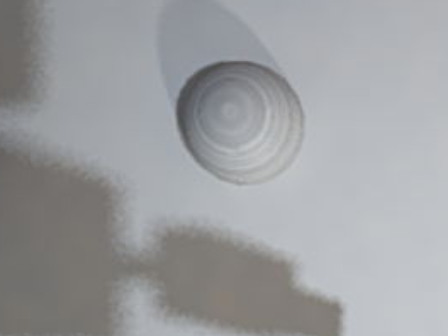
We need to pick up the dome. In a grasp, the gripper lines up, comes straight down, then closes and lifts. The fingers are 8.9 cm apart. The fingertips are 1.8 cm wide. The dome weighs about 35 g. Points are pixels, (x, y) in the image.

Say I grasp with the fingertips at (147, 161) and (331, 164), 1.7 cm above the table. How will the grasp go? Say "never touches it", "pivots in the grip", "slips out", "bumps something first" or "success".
slips out
